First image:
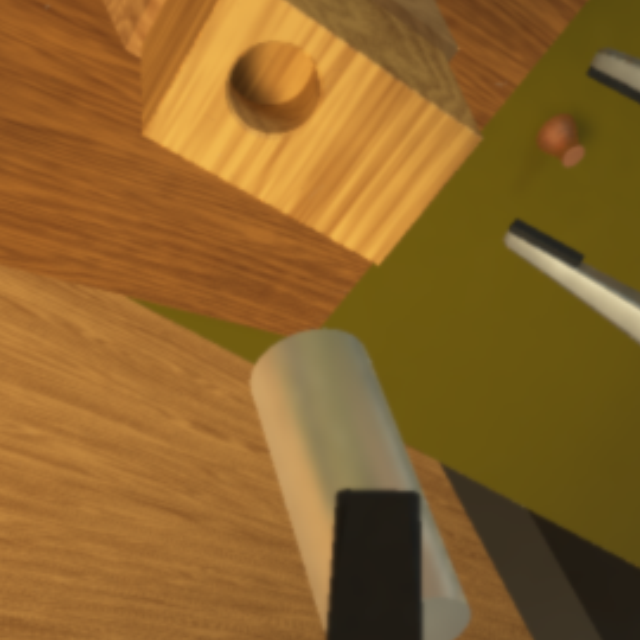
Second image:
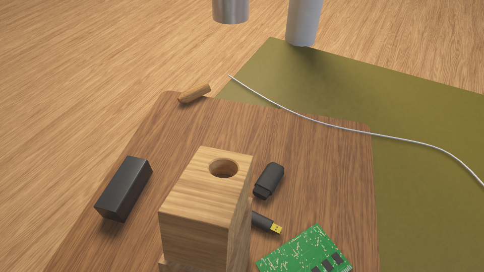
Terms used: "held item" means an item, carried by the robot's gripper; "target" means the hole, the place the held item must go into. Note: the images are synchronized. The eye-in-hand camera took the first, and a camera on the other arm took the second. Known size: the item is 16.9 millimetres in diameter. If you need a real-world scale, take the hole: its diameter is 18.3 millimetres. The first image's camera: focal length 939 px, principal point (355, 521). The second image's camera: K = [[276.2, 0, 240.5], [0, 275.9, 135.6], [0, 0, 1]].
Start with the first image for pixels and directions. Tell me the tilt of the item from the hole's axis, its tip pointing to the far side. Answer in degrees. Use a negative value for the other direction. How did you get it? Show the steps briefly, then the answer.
If it were straight, the item would be seen about 42° from end-on
It's seen about 50° from end-on
Its back end leans 50 - 42 = 8° to the far side, so its tip points to the near side
Answer: -8

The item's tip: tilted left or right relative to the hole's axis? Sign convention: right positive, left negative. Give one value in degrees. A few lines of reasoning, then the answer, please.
Tip at (309, 373)
10 mm back along its center line: (328, 428)
If it were straight, that would be at (318, 423)
The difference has a component of 9.1 px right
At about 7.52 px/mm, that's 9.1 / 7.52 = 1.2 mm
Its back end leans asin(1.2 / 10) = 7° that way, so its tip points left
Answer: -7

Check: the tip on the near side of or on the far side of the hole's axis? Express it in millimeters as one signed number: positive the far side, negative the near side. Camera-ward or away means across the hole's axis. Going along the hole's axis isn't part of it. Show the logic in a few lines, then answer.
The first image: tip at (309, 373), hole at (275, 92)
The second image: tip at (230, 17), hole at (223, 167)
Let g be the gap along the axis, d the offset away from the first image's camera, and s the offset to the right in the first image
s ≈ -3.0 mm
In the first image it looks 35.7 mm out along the axis: 0.44 g + 0.9 d + 0.02 s = 35.7
In the second image it looks 69.0 mm out along the axis: 0.77 g - 0.3 d - 0.56 s = 69.0
Solving: g = 86.4 mm, d = -2.5 mm
Answer: -2.5

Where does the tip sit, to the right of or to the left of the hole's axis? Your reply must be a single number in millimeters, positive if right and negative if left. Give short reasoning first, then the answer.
Tip at (309, 373), hole at (275, 92)
Gap along the axis ≈ 86.3 mm
Pushed straight in, it lands at (258, 83)
Its miss has a component of 15.2 px left
Scale that way ≈ 5.05 px/mm
Offset = 15.2 / 5.05 = 3.0 mm
Answer: -3.0
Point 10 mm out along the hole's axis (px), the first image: (280, 116)
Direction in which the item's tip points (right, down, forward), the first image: [-0.28, -0.81, 0.52]
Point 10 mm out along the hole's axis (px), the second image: (224, 154)
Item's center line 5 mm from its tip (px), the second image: (230, 6)
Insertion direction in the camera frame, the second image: [-0.07, 0.84, 0.54]
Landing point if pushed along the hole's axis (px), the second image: (224, 163)
